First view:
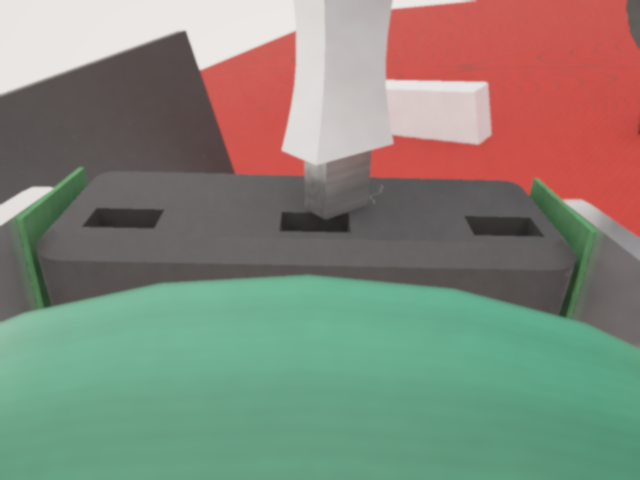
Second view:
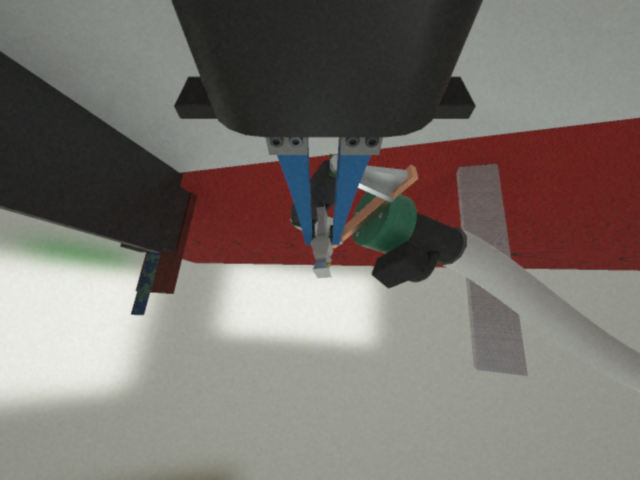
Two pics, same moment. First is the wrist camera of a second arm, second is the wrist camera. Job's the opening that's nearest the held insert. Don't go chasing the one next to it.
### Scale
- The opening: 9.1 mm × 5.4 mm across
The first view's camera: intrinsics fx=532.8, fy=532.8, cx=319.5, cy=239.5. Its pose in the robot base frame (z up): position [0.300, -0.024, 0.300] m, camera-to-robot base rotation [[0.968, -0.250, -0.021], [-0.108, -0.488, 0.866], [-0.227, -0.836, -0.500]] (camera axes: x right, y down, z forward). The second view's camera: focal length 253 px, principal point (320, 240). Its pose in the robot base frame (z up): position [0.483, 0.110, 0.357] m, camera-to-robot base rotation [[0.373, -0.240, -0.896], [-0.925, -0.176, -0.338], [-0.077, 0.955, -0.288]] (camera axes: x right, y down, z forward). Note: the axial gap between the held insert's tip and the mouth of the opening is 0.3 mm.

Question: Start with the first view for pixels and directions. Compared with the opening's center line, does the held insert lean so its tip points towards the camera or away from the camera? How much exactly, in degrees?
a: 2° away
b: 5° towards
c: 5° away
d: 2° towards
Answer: d

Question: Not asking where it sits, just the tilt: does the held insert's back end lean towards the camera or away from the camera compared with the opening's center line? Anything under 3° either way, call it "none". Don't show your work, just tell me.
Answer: none

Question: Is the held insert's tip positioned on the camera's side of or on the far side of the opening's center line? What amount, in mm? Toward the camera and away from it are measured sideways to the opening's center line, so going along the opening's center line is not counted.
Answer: 4 mm to the far side

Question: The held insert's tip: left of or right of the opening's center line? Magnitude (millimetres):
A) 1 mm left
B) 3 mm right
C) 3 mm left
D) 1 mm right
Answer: B

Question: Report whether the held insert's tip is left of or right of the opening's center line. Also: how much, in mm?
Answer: 3 mm right

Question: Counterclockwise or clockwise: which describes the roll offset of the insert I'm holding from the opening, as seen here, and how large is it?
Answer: Counterclockwise, 40°.

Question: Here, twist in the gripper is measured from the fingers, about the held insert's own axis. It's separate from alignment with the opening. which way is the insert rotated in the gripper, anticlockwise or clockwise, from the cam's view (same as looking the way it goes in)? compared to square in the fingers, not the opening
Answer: anticlockwise

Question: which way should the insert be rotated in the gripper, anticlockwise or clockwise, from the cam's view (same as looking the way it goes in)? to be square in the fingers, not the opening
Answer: clockwise
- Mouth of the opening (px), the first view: (315, 222)
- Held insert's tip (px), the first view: (336, 207)
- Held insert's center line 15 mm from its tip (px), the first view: (340, 97)
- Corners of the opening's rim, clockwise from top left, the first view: (281, 212), (348, 213), (350, 232), (279, 231)
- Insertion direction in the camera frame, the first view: [-0.03, 0.86, 0.50]
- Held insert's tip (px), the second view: (322, 203)
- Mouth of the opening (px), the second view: (324, 206)
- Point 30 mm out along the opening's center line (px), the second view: (326, 237)
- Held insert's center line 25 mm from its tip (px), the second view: (322, 228)
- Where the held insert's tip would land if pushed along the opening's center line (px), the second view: (322, 203)
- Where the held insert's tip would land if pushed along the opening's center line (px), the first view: (336, 208)

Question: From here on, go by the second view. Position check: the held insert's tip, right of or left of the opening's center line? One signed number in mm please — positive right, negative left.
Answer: -2
